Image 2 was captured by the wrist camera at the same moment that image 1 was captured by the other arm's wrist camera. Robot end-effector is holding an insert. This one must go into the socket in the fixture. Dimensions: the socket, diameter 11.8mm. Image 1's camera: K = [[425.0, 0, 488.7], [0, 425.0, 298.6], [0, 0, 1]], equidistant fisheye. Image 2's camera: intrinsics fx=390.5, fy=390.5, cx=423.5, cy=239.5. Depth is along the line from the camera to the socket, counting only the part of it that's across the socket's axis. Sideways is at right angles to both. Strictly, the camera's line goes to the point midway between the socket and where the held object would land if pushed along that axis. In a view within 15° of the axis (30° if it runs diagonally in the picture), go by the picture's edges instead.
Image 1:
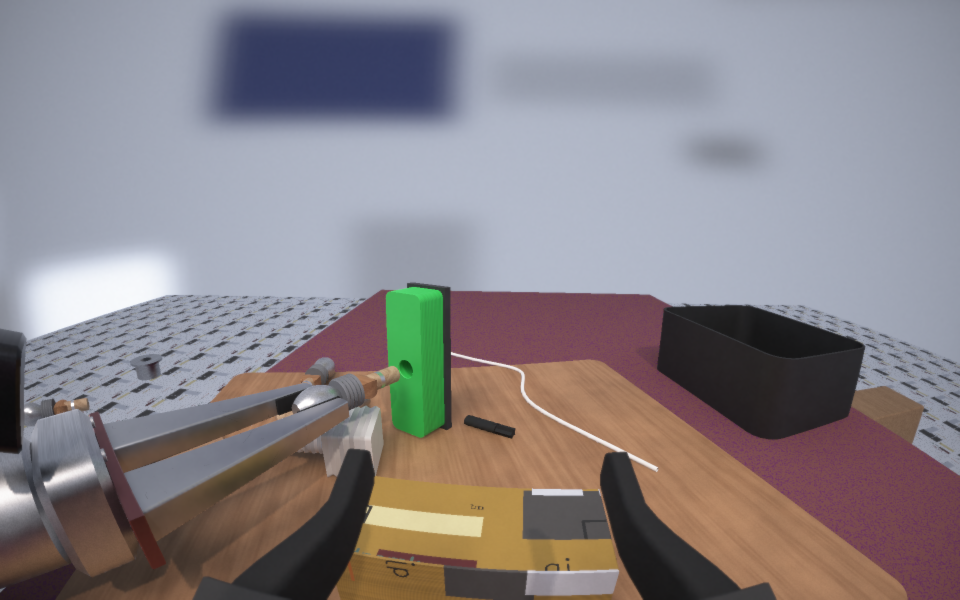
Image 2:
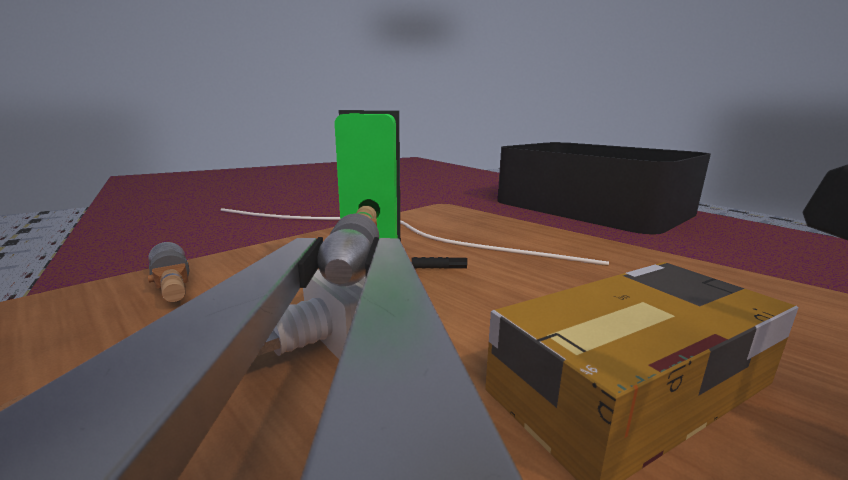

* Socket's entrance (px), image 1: (405, 369)
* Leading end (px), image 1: (394, 373)
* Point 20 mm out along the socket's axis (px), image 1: (383, 378)
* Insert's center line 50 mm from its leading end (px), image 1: (330, 398)
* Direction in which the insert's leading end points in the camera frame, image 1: [0.53, -0.15, 0.83]
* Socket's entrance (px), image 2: (369, 210)
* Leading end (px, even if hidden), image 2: (366, 215)
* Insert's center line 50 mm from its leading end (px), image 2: (350, 248)
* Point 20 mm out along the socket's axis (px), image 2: (364, 220)
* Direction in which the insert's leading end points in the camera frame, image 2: [-0.01, -0.32, 0.95]
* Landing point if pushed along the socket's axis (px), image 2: (369, 210)
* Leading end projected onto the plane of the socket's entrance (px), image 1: (405, 369)
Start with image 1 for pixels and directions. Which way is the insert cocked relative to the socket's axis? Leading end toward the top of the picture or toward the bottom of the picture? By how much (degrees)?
0.0°
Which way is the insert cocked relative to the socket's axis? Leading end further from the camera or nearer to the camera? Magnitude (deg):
0.0°
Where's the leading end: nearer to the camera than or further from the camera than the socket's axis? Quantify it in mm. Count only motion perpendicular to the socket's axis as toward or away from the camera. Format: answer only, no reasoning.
0.0 mm
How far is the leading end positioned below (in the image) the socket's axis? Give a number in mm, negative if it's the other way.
0.0
